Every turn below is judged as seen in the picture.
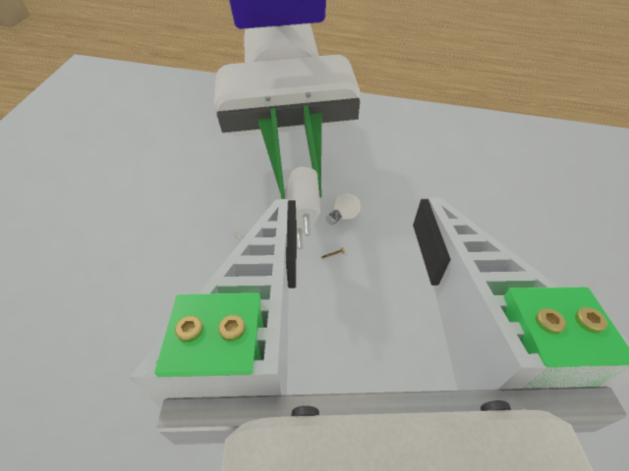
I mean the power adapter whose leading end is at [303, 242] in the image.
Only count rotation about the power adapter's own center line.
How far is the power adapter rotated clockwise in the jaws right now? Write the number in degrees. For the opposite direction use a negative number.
17

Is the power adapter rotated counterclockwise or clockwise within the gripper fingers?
clockwise
